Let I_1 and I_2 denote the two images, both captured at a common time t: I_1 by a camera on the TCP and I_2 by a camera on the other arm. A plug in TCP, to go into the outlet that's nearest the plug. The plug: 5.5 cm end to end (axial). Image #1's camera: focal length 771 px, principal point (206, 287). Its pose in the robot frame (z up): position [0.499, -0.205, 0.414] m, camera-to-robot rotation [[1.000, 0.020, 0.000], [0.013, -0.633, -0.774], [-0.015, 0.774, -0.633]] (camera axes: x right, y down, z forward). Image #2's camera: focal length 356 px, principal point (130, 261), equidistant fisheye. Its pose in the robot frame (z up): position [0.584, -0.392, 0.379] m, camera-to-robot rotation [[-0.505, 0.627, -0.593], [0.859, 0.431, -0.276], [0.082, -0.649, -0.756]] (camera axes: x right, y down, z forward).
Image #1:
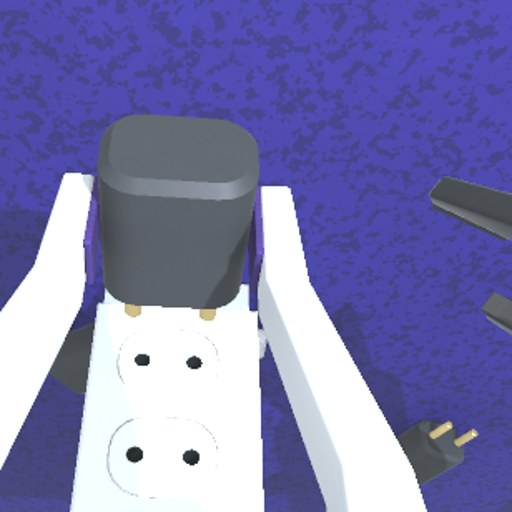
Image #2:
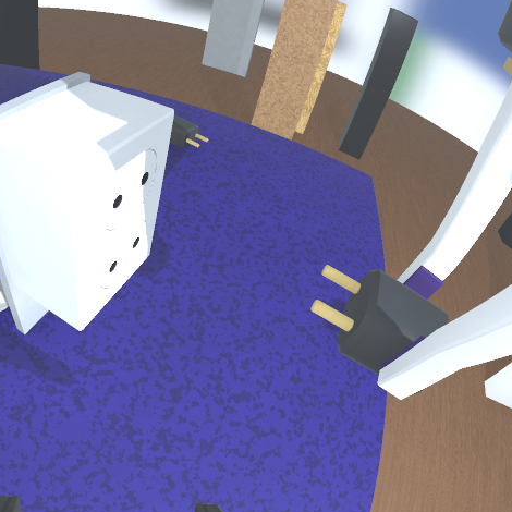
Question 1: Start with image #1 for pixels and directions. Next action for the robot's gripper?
It's lined up and straight, so push it straight in.
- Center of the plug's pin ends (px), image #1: (170, 313)
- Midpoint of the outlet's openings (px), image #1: (163, 455)
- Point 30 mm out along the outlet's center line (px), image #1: (165, 410)
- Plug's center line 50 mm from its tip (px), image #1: (178, 167)
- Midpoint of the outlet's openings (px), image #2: (131, 189)
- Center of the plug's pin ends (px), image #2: (319, 286)
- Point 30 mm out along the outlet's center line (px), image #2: (200, 223)
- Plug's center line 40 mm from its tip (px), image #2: (404, 337)
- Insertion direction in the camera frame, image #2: [-0.83, -0.47, 0.31]
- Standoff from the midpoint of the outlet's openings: 78.7 mm
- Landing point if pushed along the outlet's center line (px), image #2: (132, 189)
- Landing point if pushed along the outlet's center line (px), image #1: (162, 455)
